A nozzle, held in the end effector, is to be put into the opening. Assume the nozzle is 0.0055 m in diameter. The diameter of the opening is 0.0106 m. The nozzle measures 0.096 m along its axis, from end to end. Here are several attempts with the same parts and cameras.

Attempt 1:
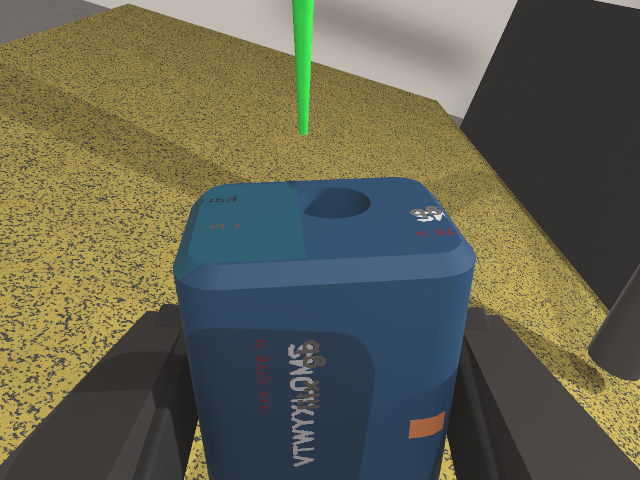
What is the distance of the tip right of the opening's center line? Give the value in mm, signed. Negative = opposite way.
-3.9

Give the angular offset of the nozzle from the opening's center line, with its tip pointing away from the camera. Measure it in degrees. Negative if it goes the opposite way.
-2

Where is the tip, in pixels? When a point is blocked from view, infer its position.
x=303, y=133

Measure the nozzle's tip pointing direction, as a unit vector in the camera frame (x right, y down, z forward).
[-0.01, 0.89, 0.45]

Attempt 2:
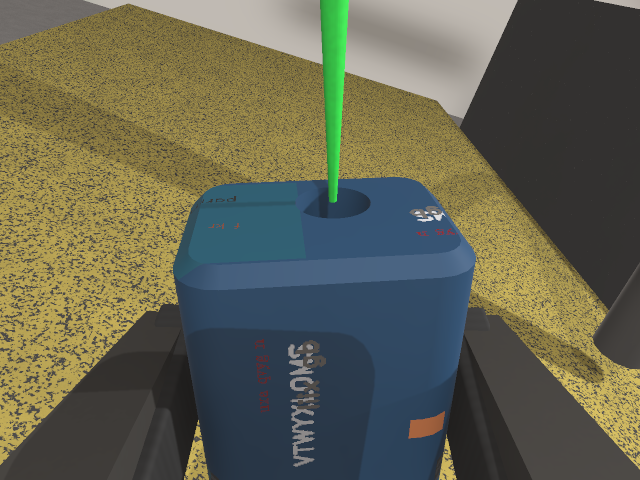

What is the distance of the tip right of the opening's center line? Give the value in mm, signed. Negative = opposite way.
0.0

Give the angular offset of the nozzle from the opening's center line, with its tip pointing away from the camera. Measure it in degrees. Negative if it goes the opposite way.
0

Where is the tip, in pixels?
x=332, y=200

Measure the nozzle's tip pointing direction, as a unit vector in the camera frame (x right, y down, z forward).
[0.01, 0.88, 0.48]

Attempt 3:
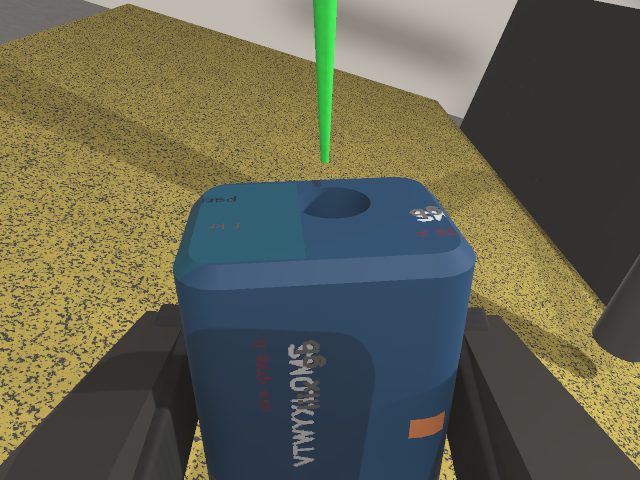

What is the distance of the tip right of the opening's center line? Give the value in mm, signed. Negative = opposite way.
-1.1

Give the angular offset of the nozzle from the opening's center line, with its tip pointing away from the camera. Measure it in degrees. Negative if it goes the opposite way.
0

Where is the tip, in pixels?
x=324, y=161

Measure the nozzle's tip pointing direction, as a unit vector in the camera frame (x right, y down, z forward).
[0.00, 0.88, 0.47]

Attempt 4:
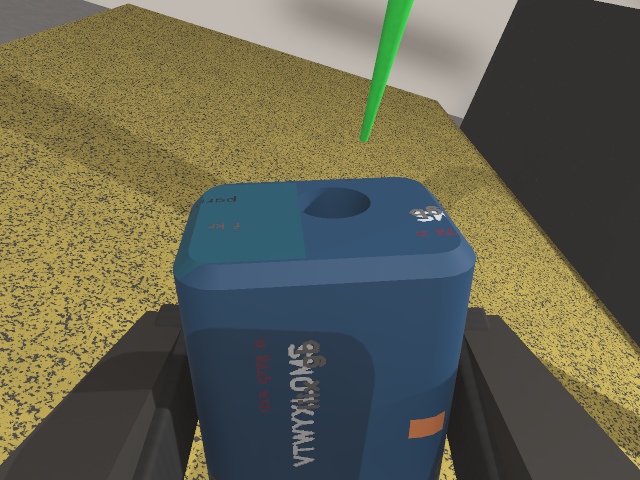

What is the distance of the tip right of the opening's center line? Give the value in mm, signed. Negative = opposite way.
4.0

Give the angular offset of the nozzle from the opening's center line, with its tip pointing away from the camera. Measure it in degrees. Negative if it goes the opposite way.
16

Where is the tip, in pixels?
x=363, y=139

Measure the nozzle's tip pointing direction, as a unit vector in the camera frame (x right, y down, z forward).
[-0.16, 0.69, 0.70]

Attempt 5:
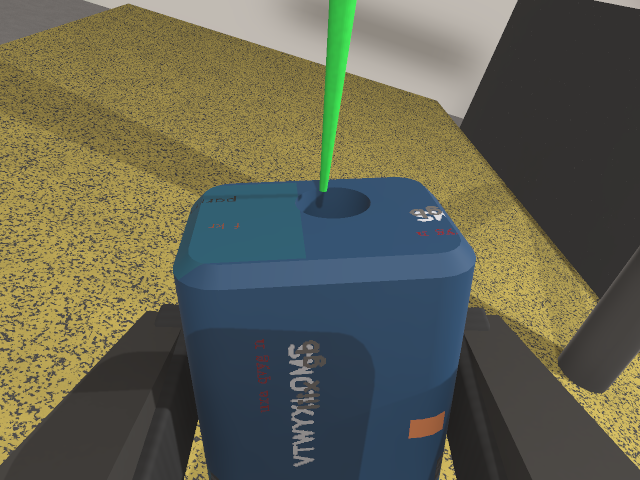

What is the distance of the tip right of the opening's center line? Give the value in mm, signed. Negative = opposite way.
-1.4

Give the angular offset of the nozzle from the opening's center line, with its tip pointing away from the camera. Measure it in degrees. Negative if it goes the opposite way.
-1

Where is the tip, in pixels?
x=323, y=190

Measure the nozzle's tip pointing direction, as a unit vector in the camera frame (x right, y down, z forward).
[-0.09, 0.88, 0.46]

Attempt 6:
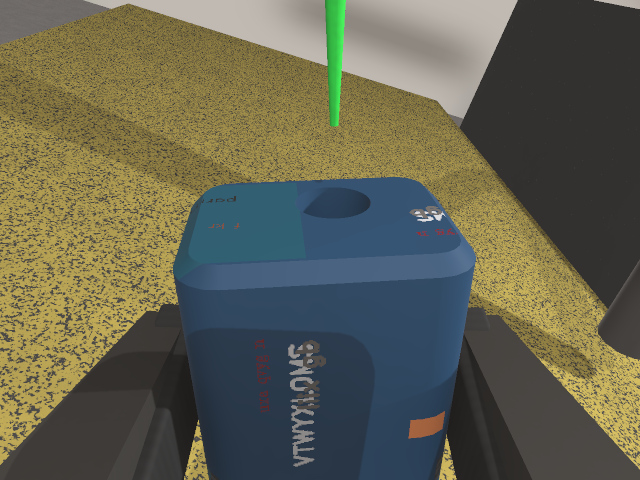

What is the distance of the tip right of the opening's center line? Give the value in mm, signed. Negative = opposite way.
0.1

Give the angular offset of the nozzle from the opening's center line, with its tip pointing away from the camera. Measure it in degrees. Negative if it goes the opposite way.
0

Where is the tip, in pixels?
x=334, y=125

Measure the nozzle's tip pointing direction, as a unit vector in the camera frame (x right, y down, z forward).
[0.00, 0.87, 0.48]

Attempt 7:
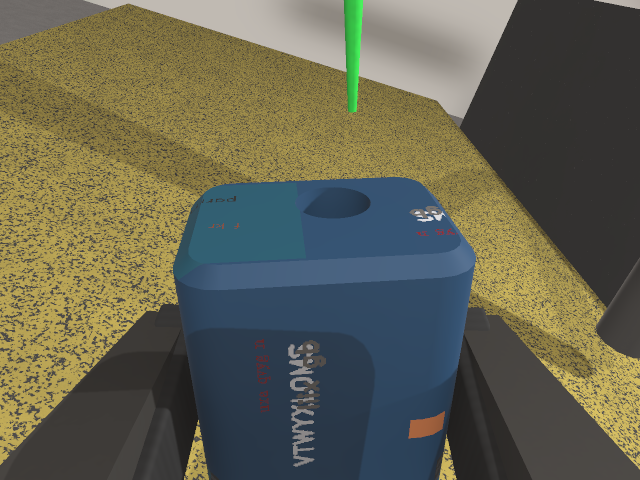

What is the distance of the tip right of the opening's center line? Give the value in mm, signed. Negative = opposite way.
2.4

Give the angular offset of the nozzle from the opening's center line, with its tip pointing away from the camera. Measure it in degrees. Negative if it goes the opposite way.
0

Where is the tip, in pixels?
x=352, y=111

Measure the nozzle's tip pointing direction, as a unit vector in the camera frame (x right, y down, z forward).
[0.02, 0.88, 0.48]

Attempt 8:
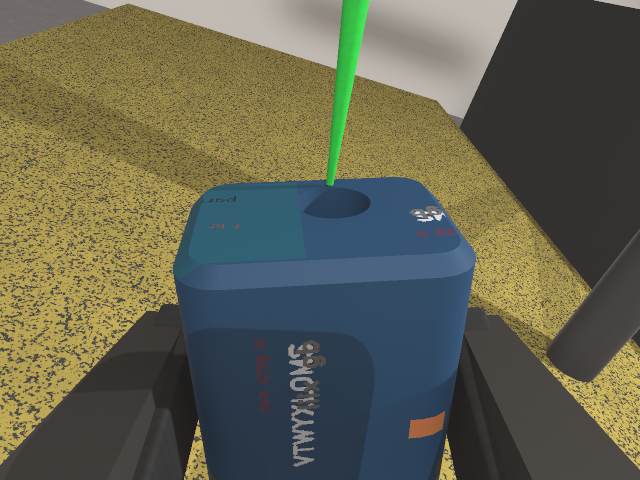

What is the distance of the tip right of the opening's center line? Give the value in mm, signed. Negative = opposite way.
-0.5

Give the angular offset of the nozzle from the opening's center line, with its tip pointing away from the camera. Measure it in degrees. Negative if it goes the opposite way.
0

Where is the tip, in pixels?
x=329, y=184

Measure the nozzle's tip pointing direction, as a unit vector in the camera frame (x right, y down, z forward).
[-0.12, 0.87, 0.48]
